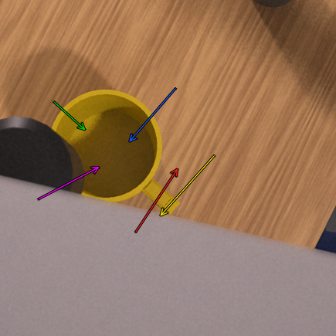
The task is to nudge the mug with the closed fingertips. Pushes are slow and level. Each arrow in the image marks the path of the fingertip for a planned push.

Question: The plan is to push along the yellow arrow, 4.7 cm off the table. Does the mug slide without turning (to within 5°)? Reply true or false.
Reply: false
